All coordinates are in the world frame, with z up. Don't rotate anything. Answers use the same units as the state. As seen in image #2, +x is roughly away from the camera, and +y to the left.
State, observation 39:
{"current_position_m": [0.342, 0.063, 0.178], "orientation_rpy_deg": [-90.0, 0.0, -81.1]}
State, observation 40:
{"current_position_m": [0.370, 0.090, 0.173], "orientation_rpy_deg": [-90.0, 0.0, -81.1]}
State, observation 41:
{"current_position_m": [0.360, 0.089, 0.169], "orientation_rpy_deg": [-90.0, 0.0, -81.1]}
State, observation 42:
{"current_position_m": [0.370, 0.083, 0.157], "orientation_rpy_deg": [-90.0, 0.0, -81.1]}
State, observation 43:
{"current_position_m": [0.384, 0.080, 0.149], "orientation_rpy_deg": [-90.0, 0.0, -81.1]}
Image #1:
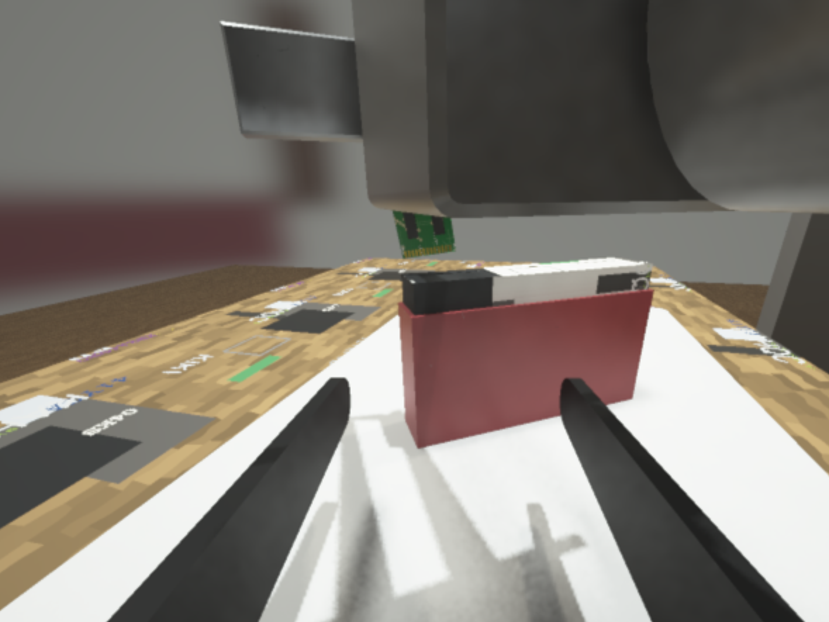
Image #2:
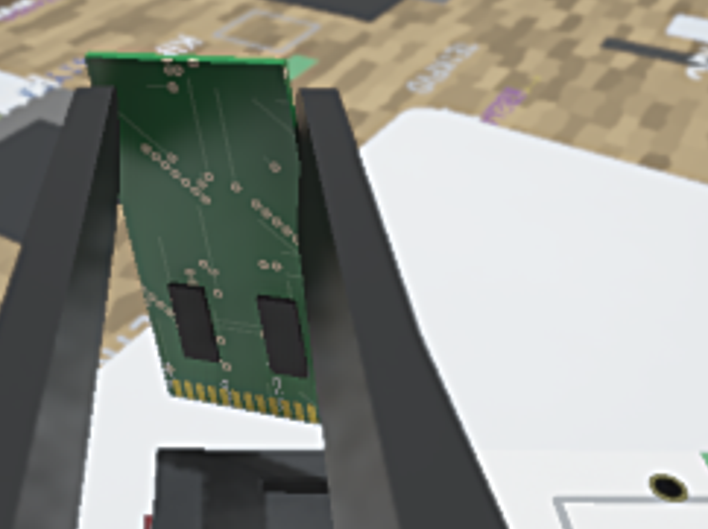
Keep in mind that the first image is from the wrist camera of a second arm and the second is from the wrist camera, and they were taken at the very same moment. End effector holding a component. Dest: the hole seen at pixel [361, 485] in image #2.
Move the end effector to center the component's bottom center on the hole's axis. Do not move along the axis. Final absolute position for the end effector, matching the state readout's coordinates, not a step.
[0.382, 0.064, 0.149]
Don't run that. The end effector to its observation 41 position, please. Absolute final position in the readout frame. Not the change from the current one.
[0.360, 0.089, 0.169]
